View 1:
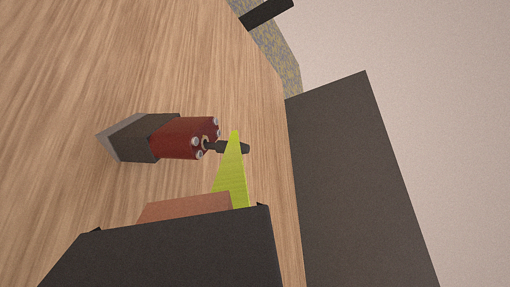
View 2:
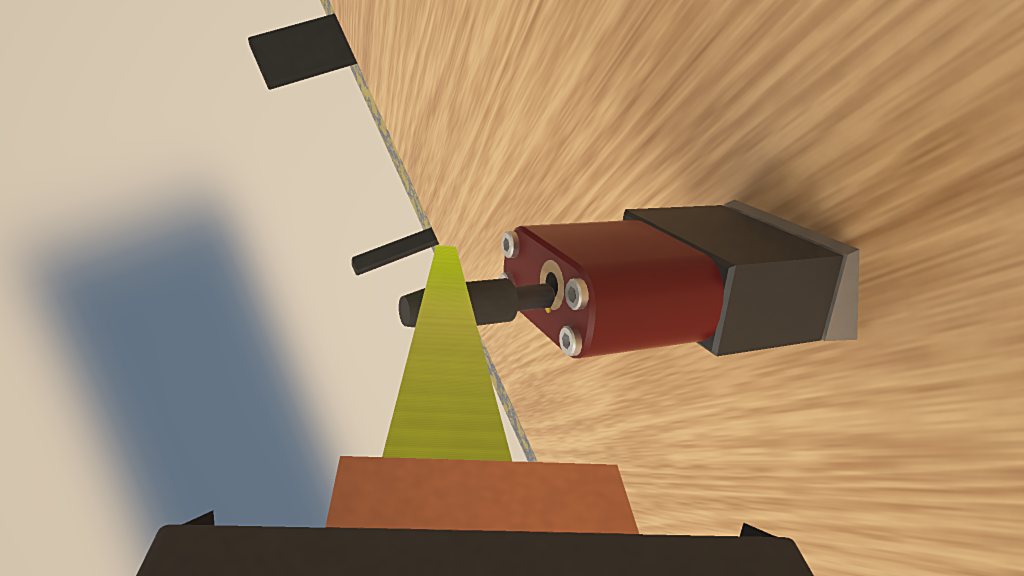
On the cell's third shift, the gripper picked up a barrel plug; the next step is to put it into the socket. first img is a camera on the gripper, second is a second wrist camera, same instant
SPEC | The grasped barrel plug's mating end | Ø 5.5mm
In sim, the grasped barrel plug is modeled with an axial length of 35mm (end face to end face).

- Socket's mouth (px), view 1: (205, 142)
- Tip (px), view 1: (205, 145)
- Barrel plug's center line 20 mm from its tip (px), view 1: (229, 147)
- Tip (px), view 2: (550, 295)
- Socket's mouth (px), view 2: (551, 285)
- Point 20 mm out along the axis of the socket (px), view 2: (471, 292)
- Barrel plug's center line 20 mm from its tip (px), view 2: (469, 304)
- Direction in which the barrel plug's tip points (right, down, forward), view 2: [0.87, -0.09, 0.49]
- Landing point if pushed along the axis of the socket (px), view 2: (561, 294)
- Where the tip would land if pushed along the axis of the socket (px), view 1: (202, 145)
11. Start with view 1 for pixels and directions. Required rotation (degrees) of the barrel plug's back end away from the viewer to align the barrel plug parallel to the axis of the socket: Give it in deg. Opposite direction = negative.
2.6
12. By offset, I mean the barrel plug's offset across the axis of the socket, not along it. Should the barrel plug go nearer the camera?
No
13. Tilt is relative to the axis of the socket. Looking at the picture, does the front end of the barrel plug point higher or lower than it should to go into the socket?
higher
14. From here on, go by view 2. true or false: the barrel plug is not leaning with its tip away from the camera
false
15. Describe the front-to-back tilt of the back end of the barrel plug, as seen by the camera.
Leaning toward the camera
